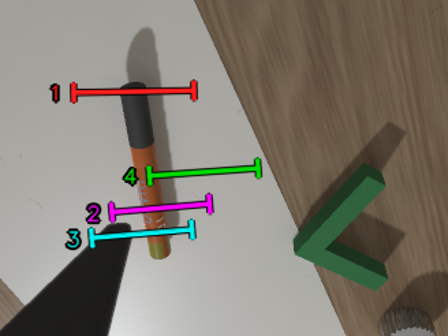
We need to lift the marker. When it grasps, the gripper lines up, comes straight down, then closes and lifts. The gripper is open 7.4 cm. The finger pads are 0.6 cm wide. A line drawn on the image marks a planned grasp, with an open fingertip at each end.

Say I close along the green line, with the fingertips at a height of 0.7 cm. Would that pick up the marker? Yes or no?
No
